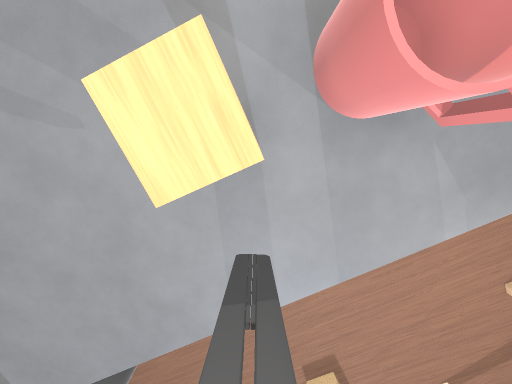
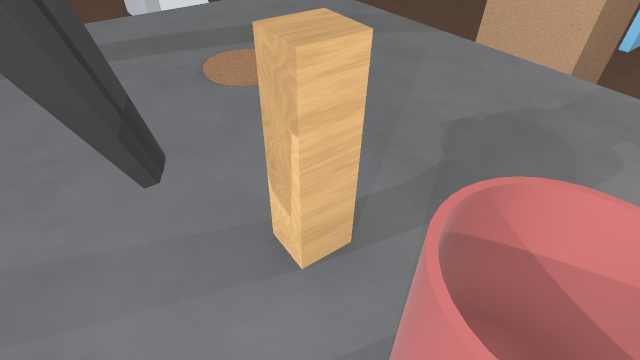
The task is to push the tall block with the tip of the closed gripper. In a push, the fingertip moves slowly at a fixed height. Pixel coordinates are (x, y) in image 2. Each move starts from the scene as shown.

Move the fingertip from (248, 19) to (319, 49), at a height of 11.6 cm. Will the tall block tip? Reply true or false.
true

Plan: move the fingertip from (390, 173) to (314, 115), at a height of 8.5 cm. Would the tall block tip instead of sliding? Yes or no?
Yes
